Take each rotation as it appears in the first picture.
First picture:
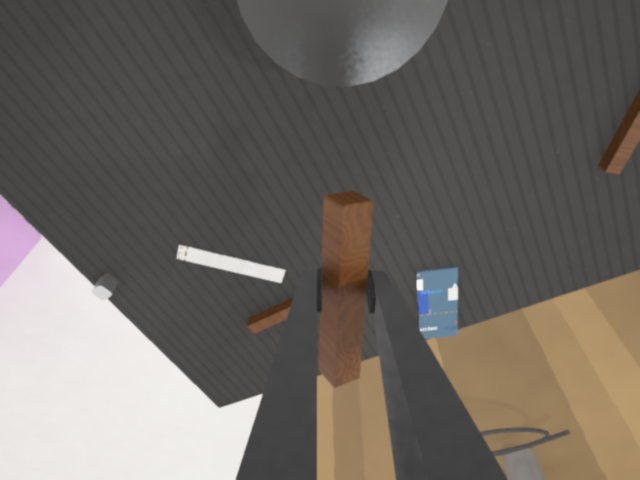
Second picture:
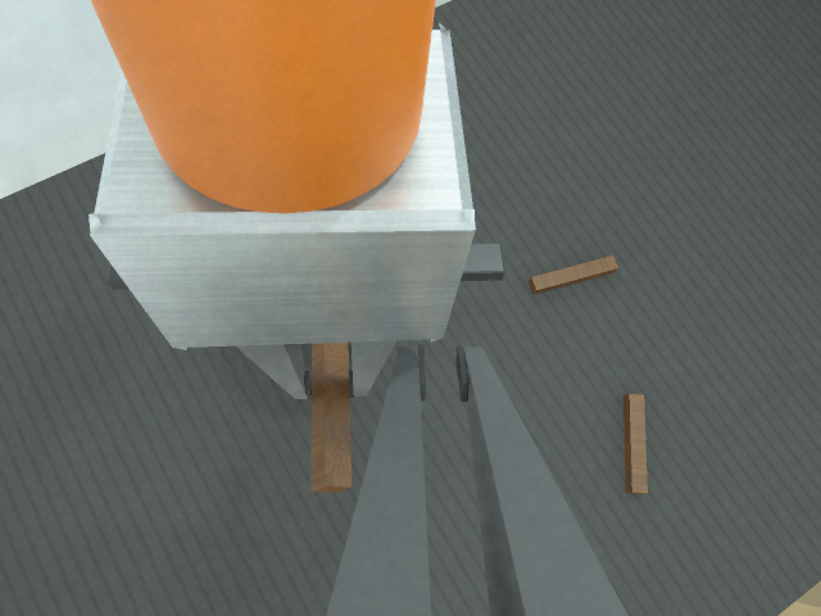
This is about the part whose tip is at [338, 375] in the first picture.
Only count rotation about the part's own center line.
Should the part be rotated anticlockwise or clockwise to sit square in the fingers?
Clockwise
